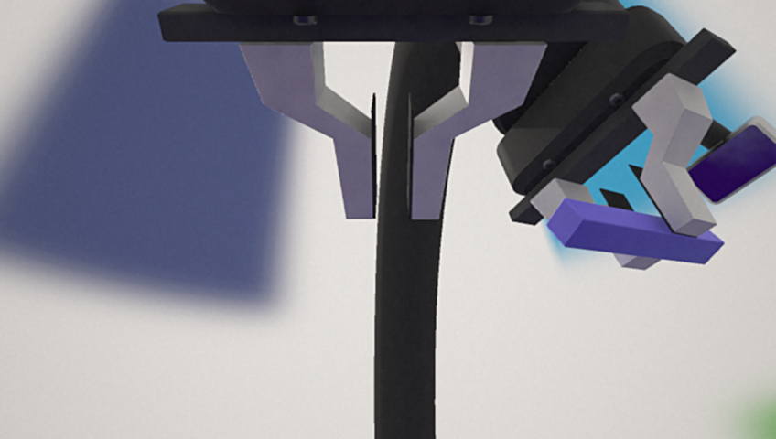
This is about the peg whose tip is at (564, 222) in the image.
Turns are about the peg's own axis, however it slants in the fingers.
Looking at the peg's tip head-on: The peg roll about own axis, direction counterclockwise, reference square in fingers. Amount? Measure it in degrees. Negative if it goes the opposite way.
+15.5

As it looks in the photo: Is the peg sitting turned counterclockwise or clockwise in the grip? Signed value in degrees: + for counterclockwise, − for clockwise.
+15.5

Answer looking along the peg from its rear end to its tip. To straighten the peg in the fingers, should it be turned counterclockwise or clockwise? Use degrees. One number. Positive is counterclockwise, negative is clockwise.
+15.5

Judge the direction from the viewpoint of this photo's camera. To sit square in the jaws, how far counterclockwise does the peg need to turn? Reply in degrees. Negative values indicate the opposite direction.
-15.5
